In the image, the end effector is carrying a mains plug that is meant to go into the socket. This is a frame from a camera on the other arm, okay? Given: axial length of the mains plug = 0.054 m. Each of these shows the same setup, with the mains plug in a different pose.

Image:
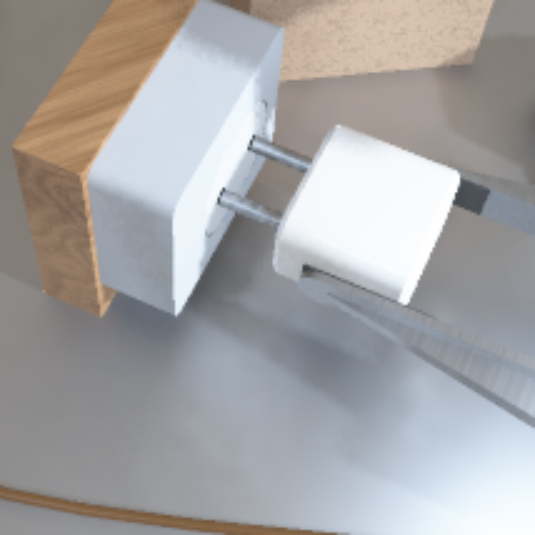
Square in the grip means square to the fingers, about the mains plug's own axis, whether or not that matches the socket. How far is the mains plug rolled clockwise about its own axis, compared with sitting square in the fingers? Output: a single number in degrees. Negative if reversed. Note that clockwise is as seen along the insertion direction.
2.5
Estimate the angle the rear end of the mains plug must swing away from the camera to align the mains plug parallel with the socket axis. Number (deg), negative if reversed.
0.1
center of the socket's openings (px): (236, 168)
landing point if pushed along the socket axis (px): (236, 169)
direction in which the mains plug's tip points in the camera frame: [-0.90, -0.39, 0.18]

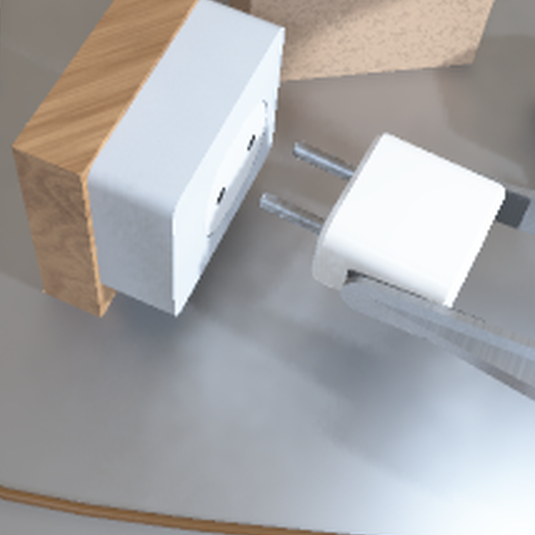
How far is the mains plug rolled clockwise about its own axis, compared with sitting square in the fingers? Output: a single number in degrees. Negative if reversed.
-3.7
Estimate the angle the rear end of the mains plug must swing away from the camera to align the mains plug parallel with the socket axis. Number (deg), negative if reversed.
0.6
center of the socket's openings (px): (236, 168)
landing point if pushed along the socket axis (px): (240, 157)
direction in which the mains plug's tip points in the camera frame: [-0.88, -0.43, 0.19]

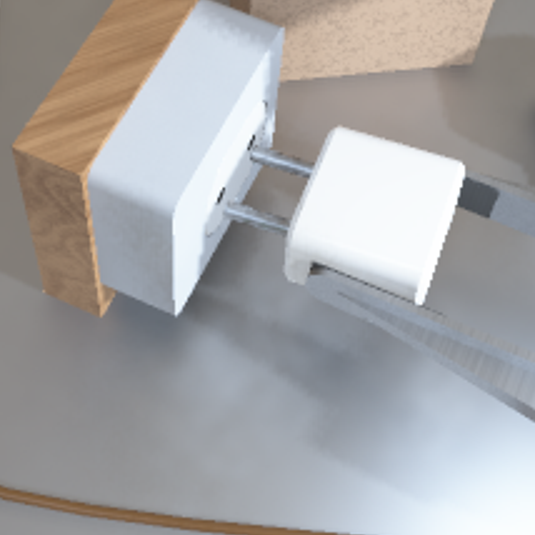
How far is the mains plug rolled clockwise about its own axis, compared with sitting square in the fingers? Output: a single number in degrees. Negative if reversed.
-1.5
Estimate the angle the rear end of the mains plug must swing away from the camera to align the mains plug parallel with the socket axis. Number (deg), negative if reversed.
-0.1
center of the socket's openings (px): (236, 168)
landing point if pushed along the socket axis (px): (230, 176)
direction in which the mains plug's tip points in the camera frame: [-0.93, -0.30, 0.19]

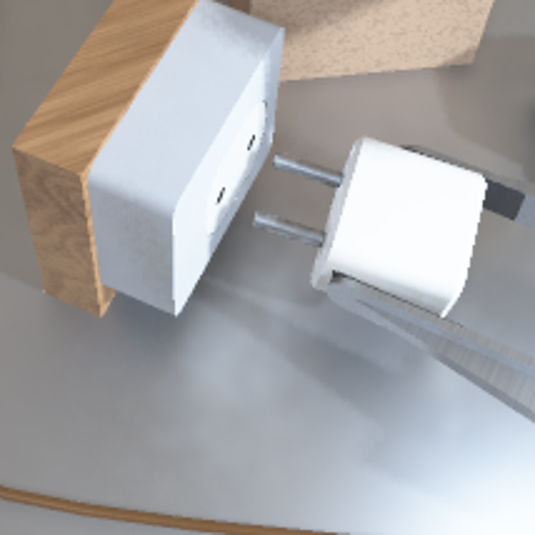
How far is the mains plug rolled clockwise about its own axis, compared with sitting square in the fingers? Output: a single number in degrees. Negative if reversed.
0.8
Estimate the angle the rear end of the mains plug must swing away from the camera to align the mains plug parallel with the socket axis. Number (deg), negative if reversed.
-10.0
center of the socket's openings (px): (236, 168)
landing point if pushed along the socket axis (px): (234, 175)
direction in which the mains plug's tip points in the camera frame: [-0.95, -0.31, 0.02]

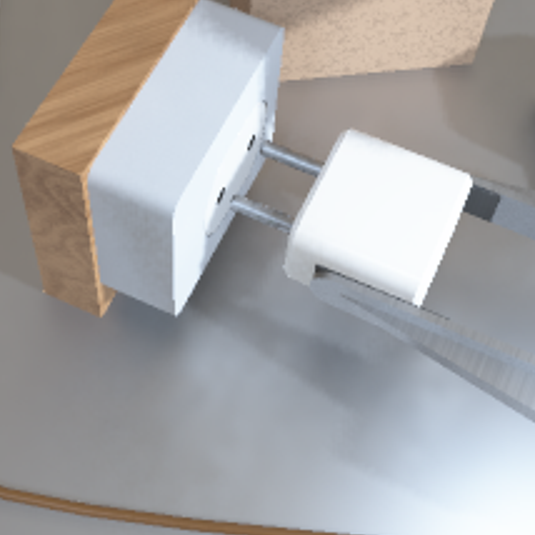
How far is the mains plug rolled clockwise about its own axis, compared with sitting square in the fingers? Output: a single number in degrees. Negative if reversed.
0.0
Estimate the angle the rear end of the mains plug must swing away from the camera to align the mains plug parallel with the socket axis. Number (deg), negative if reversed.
0.0
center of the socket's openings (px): (236, 168)
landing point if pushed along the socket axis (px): (236, 168)
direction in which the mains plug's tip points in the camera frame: [-0.90, -0.39, 0.18]

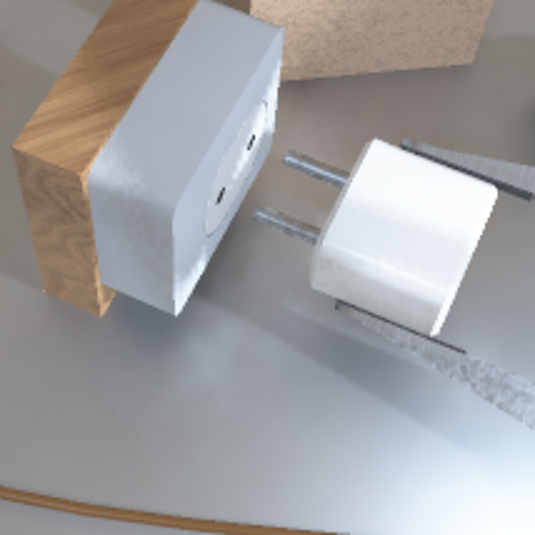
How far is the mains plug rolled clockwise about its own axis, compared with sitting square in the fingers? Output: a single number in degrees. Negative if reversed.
30.3
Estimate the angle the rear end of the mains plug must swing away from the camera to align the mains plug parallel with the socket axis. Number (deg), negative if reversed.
-0.1
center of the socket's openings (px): (236, 168)
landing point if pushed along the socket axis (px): (236, 169)
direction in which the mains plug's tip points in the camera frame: [-0.90, -0.39, 0.18]

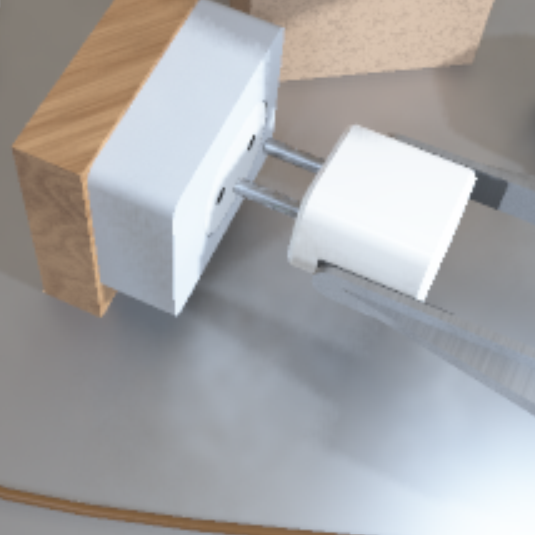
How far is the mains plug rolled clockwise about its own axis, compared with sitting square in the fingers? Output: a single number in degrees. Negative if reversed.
16.1
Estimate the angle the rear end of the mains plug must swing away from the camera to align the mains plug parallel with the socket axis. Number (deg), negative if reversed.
0.0
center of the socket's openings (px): (236, 168)
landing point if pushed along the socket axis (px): (238, 158)
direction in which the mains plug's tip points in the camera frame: [-0.90, -0.39, 0.18]

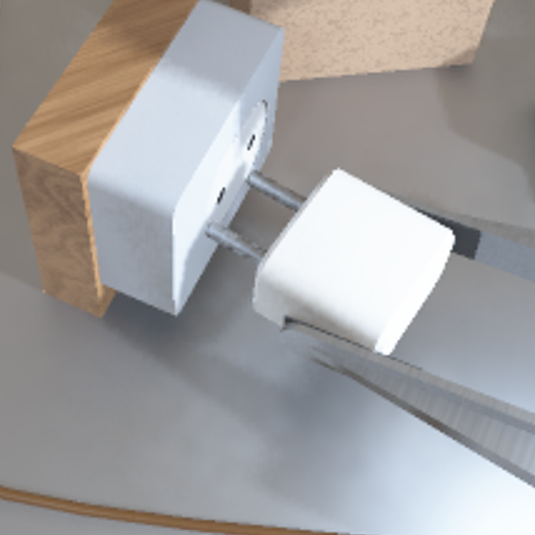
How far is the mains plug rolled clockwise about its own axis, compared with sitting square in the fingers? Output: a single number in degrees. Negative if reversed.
-1.0
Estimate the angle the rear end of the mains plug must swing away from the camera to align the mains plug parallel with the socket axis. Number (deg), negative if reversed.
4.1
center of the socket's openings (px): (236, 168)
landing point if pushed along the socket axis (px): (219, 197)
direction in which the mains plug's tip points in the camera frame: [-0.84, -0.50, 0.24]
